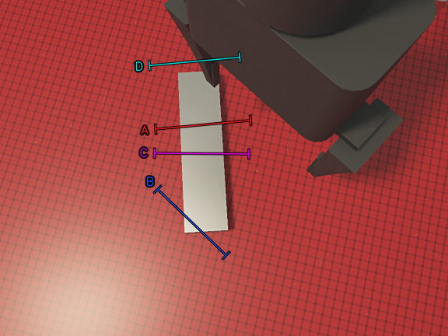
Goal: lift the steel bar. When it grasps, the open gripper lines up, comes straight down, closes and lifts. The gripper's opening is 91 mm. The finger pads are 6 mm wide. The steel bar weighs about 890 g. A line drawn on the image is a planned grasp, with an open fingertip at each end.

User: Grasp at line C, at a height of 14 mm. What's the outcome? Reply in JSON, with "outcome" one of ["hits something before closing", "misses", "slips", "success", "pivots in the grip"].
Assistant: {"outcome": "success"}
